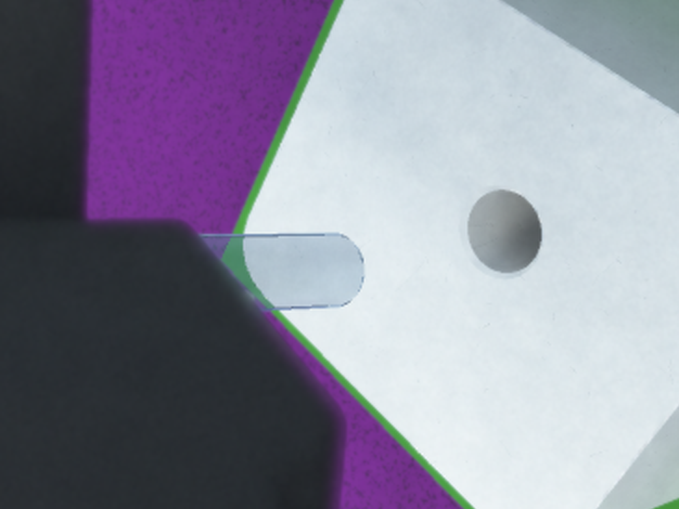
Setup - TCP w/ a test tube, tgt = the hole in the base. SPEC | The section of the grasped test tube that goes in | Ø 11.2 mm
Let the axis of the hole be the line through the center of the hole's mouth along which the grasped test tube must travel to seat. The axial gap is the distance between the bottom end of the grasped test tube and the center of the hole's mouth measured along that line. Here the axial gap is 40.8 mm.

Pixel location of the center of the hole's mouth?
[500, 232]

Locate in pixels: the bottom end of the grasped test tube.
[339, 270]

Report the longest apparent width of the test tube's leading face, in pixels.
67 px

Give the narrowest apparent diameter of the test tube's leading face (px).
49 px

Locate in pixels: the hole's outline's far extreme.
[465, 239]

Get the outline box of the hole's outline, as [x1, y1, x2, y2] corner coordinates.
[464, 190, 538, 273]

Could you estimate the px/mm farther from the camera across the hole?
5.2

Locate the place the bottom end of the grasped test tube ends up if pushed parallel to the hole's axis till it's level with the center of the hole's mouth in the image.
[513, 234]

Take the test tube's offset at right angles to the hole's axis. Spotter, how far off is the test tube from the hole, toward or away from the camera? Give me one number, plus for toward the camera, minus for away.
+2.3 mm

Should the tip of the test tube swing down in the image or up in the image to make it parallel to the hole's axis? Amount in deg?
up, 7.2°

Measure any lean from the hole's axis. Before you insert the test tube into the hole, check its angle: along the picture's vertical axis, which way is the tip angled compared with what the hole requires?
Down
